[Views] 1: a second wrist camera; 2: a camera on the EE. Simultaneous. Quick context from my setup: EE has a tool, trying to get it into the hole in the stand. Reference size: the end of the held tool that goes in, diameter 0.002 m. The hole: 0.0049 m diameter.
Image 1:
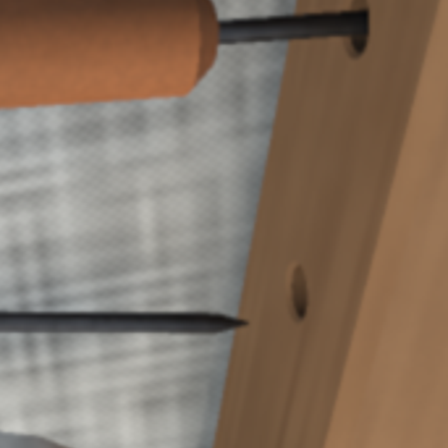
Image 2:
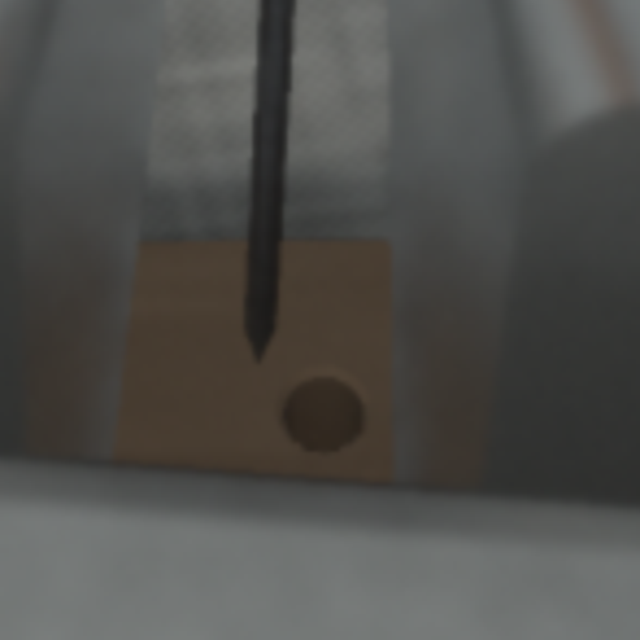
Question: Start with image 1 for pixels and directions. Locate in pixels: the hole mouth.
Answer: [296, 292]

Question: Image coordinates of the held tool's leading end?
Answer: [248, 323]

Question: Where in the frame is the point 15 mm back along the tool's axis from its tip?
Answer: [86, 322]

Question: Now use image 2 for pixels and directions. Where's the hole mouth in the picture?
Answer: [323, 408]

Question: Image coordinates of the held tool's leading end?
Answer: [258, 360]

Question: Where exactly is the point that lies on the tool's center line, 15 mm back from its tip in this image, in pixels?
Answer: [268, 170]

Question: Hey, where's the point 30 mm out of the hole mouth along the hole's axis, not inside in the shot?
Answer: [302, 11]

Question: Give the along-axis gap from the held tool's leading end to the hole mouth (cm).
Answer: 0.36

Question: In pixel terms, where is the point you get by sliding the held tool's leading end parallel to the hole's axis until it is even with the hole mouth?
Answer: [261, 403]

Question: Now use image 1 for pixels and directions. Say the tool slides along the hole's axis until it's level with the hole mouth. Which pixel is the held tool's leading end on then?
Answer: [288, 320]

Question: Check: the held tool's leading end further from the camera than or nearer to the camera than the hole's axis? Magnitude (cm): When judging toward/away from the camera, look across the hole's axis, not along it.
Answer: 0.27 cm further

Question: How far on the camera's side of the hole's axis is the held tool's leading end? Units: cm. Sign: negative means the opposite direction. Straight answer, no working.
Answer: -0.27

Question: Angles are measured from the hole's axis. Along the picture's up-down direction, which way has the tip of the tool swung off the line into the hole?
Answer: Downward

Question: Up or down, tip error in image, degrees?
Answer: Down 3.8°

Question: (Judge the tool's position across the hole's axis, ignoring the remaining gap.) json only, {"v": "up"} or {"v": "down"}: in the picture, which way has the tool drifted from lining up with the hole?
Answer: {"v": "down"}

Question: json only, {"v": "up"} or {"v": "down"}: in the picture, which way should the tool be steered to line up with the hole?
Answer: {"v": "up"}

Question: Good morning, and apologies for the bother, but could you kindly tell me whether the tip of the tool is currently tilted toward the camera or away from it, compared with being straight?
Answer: Away

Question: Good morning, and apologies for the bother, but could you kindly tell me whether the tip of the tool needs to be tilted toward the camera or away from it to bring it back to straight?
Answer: Toward

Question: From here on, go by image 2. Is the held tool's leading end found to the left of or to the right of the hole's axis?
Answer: Left
